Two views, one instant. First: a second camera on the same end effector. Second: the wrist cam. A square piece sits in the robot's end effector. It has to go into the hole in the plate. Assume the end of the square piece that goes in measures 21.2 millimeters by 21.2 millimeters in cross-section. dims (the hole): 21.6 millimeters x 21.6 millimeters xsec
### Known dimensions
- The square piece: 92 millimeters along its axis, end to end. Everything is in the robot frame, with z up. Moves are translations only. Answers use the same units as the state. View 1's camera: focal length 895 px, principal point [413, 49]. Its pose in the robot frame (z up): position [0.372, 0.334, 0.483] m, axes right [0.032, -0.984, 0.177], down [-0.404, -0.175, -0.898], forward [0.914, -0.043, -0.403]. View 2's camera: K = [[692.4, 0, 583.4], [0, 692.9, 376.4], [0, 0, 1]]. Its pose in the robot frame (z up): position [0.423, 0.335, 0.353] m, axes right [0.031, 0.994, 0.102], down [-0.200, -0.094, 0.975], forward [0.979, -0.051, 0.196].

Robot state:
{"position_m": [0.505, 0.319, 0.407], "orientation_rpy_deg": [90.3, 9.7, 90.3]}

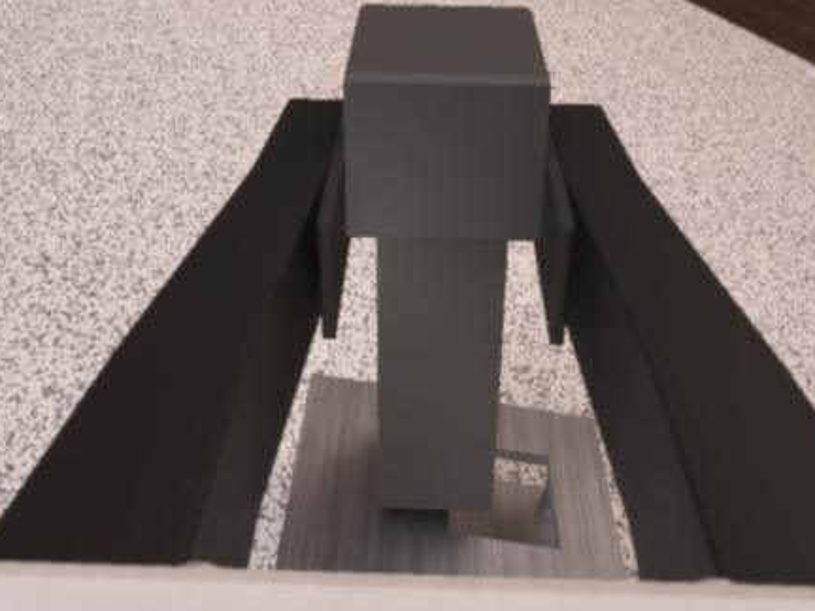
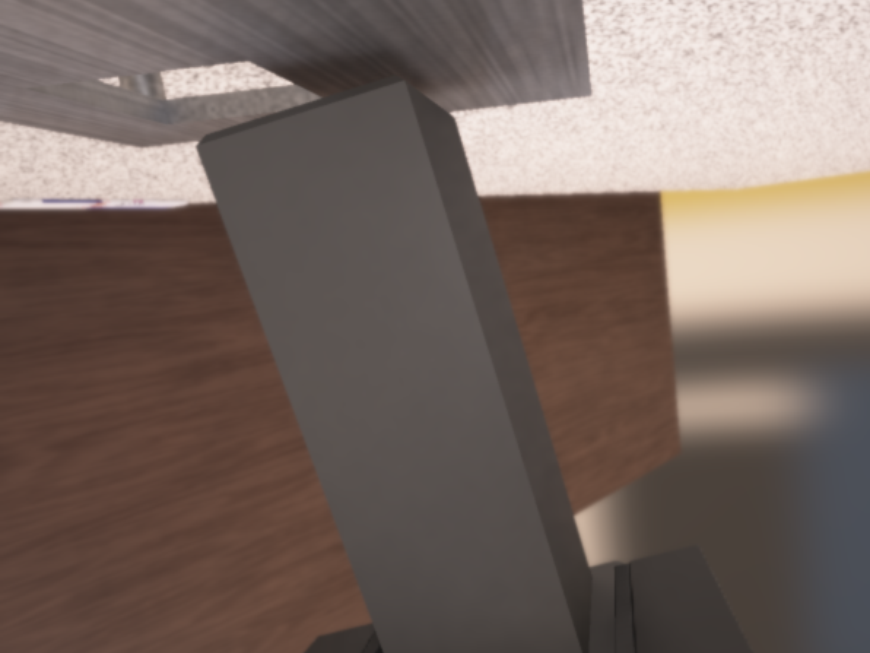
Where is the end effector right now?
[0.505, 0.319, 0.407]
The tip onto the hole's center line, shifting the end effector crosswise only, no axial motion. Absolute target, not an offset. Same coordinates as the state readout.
[0.505, 0.305, 0.407]
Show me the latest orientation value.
[90.3, 9.7, 90.3]
